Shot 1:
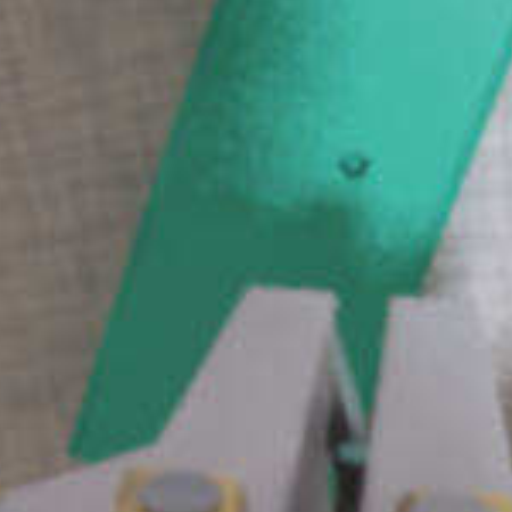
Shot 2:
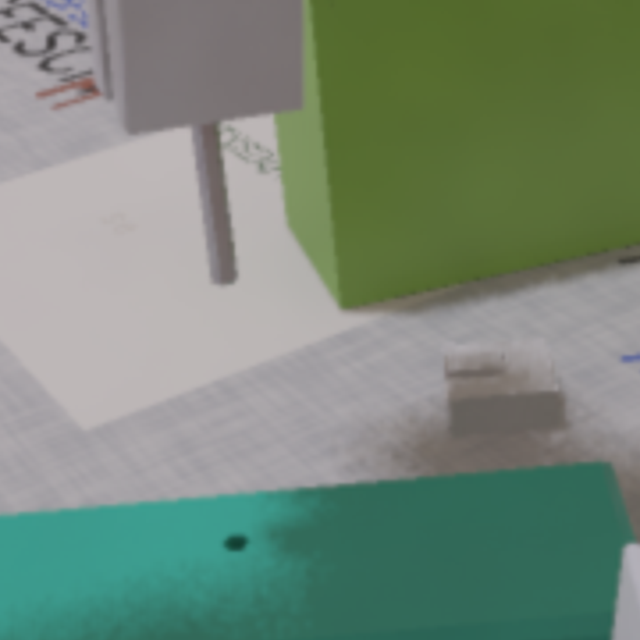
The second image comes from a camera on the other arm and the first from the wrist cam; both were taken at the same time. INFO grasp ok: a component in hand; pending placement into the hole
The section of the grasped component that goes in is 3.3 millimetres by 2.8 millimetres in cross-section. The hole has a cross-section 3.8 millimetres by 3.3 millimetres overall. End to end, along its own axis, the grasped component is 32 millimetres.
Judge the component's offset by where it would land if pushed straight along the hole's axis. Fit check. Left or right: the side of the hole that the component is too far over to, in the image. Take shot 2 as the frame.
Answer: Right
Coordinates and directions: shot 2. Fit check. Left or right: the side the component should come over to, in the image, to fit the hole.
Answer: Left
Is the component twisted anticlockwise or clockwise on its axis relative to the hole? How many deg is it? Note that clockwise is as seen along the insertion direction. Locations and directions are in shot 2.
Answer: Can't tell exactly from this view: probably between 8 degrees anticlockwise and 38 degrees anticlockwise. A closer look or another angle would help.
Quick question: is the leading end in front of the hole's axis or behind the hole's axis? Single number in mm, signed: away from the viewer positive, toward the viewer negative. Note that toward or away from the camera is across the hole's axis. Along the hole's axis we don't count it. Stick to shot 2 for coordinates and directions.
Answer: -0.6
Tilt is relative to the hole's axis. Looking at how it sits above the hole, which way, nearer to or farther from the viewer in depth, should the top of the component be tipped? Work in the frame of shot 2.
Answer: Toward the viewer
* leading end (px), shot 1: (309, 300)
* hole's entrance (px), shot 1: (353, 164)
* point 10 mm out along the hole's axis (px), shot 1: (347, 186)
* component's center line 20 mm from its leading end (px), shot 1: (337, 403)
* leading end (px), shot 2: (225, 282)
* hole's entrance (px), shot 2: (236, 542)
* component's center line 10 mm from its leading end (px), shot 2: (214, 198)
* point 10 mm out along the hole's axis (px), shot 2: (226, 480)
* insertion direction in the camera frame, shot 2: [0.09, 0.83, 0.54]
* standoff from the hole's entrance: 38.1 mm
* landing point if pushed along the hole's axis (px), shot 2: (261, 541)
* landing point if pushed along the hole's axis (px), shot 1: (342, 189)
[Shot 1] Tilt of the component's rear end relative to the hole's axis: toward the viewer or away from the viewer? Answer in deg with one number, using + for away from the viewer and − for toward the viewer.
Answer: 0
